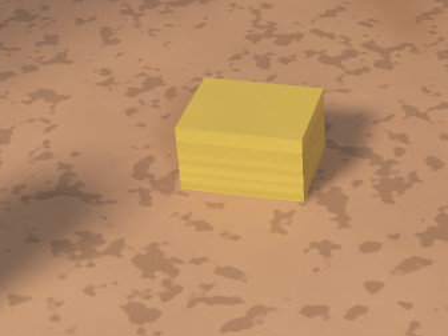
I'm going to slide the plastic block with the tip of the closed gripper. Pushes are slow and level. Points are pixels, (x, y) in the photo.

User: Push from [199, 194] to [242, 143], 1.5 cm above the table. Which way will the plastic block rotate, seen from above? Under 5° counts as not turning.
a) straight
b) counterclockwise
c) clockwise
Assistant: a
